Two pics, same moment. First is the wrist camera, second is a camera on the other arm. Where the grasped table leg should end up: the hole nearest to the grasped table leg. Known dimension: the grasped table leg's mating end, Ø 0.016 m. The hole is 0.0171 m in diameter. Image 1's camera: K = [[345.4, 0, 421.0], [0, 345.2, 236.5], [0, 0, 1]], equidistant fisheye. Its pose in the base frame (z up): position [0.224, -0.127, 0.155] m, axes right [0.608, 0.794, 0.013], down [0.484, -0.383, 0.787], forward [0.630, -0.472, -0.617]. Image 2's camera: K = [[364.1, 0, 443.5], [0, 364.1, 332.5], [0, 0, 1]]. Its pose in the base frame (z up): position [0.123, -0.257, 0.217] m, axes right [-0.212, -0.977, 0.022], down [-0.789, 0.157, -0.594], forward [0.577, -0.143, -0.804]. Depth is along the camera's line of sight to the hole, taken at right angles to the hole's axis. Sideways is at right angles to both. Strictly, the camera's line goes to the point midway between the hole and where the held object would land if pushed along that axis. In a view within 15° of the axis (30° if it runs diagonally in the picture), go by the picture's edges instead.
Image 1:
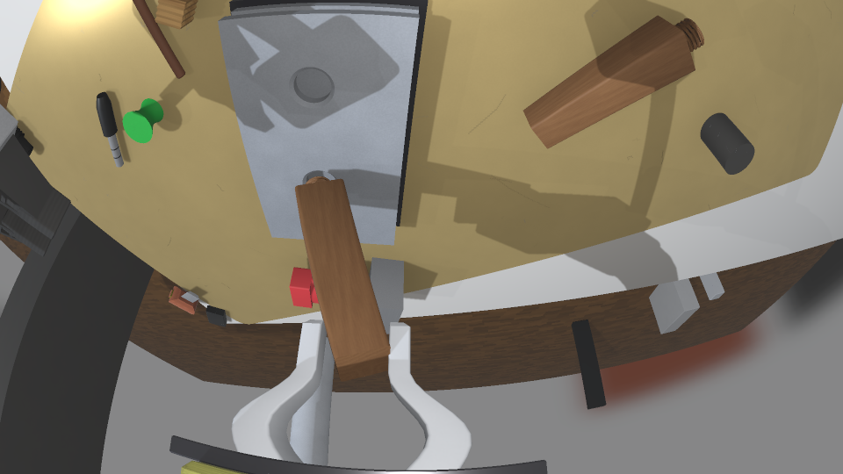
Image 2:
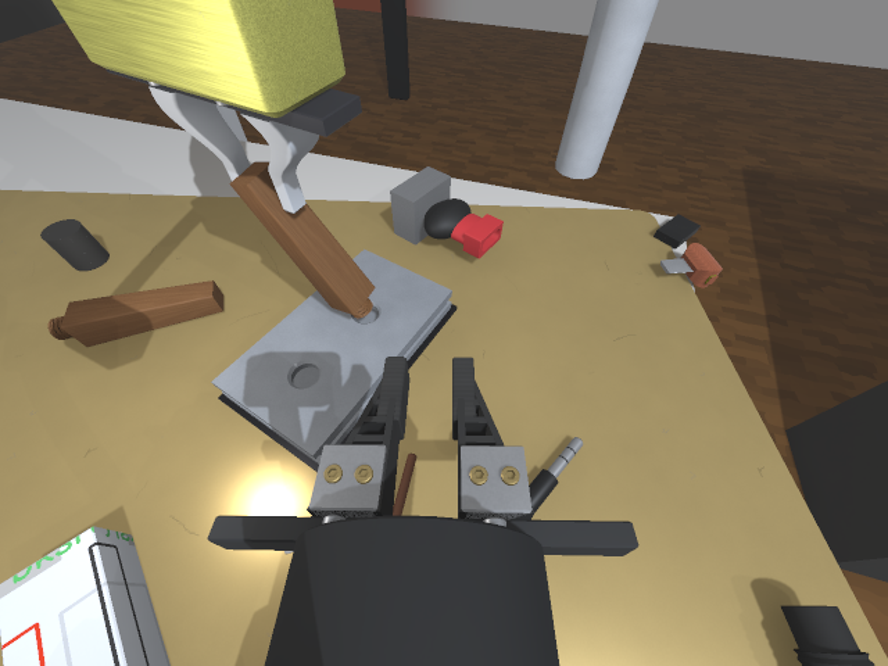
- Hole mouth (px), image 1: (320, 184)
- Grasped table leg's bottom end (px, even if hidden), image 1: (318, 188)
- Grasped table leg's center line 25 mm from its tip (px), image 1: (324, 217)
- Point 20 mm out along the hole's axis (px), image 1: (313, 212)
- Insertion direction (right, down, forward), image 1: [-0.01, -0.79, 0.62]
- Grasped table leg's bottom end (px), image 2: (363, 309)
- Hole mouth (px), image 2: (366, 312)
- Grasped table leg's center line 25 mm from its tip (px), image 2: (342, 284)
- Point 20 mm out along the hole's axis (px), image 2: (361, 292)
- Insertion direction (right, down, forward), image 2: [-0.02, 0.59, 0.80]
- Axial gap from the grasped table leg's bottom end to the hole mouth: 5.1 mm
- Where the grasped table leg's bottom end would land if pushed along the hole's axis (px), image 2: (364, 314)
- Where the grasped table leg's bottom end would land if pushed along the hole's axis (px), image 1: (320, 181)
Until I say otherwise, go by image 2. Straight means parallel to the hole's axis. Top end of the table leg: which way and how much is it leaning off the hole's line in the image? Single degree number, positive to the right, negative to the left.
-20°
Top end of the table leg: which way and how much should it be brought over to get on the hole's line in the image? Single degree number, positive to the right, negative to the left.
20°
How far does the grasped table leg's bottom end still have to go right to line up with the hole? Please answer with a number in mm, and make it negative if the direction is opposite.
+1.5
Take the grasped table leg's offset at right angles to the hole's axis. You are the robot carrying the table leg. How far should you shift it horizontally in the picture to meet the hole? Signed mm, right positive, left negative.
+1.5 mm
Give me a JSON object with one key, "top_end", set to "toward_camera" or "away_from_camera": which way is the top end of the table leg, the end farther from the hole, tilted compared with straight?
{"top_end": "away_from_camera"}
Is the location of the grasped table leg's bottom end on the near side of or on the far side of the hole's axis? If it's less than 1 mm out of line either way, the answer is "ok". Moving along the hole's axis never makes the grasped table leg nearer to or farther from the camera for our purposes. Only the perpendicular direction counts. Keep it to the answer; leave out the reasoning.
Near side
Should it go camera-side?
No.
